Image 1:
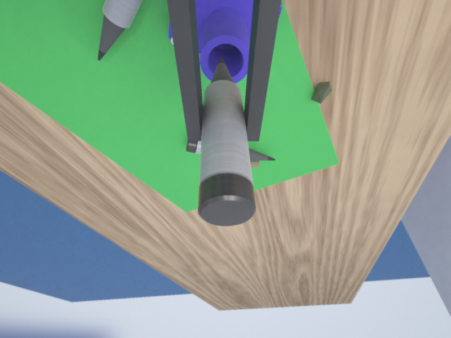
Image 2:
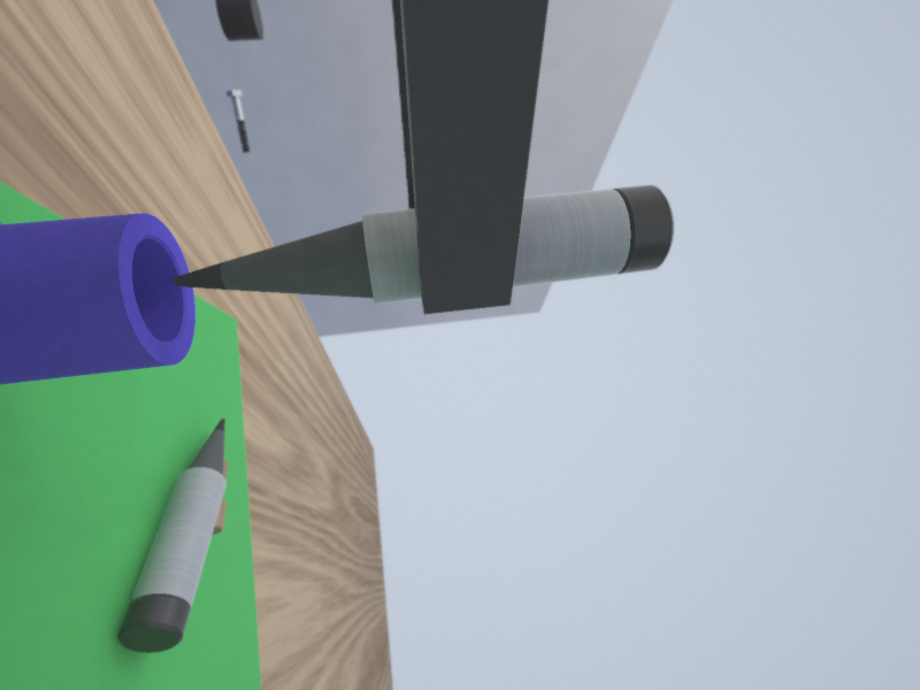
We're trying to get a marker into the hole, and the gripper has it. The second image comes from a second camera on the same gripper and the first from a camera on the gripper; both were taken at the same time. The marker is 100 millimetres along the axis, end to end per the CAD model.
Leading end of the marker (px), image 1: [221, 59]
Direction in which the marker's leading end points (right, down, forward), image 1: [-0.03, -0.77, 0.64]
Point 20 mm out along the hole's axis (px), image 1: [225, 80]
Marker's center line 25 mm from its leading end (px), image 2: [306, 267]

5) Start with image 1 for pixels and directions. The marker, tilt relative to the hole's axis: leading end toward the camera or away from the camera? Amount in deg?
0°
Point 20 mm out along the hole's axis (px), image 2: [263, 280]

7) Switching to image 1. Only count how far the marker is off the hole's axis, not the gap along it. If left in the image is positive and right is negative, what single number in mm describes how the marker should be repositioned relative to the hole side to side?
-2.5 mm

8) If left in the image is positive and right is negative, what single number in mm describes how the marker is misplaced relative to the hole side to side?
+2.5 mm
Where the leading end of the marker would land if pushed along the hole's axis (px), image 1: [221, 55]
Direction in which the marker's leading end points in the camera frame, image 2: [-0.98, 0.14, -0.13]
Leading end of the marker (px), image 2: [175, 281]
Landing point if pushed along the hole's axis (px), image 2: [150, 284]
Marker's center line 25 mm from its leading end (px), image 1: [222, 83]
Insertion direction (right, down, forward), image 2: [-0.99, 0.11, -0.11]
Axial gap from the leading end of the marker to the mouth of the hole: 4.8 mm
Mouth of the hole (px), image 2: [162, 290]

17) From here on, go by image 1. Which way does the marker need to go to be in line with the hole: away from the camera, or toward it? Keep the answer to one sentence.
It needs to go away from the camera.

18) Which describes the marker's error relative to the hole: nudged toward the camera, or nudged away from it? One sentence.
It's nudged toward the camera.
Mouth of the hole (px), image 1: [225, 62]

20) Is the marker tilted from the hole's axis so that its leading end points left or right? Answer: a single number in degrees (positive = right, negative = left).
-2

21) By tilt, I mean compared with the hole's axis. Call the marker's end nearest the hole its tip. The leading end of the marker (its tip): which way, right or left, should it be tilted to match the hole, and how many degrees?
Right, 2°

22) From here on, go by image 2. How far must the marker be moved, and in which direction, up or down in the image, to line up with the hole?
1.5 mm down
